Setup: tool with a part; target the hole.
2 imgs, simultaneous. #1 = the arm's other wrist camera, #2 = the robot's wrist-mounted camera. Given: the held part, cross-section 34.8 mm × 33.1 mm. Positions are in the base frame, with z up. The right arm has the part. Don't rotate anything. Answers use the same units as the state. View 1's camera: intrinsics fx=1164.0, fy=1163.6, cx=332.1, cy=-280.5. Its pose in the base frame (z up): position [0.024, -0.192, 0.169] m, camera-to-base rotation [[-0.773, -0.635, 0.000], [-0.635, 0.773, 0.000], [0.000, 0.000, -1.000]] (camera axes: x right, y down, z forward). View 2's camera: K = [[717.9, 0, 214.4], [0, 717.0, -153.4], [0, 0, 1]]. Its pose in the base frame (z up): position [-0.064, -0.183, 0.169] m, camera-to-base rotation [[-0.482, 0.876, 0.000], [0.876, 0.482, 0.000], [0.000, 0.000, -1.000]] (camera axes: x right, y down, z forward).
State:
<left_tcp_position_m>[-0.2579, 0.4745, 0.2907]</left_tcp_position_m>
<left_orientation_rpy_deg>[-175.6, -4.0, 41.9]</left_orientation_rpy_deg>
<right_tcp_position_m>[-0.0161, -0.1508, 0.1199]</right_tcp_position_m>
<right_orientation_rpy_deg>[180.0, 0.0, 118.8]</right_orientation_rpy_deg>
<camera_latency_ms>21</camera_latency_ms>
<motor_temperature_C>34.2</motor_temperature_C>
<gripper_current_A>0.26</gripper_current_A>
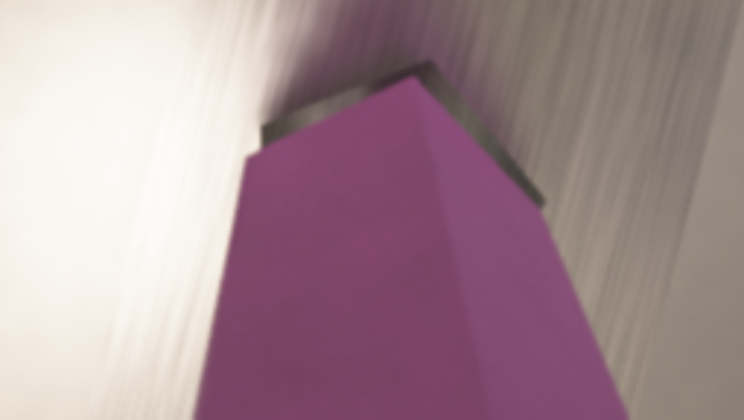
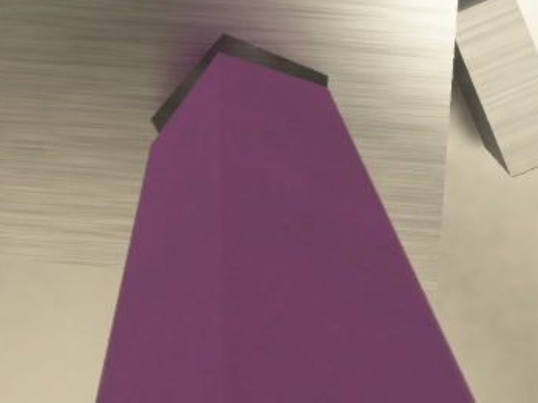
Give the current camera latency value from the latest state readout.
21 ms
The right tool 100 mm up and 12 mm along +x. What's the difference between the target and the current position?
[0.0120, 0.0000, 0.1000]
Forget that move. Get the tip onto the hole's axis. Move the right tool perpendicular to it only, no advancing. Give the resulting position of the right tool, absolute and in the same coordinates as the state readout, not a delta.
[-0.0170, -0.1514, 0.1199]
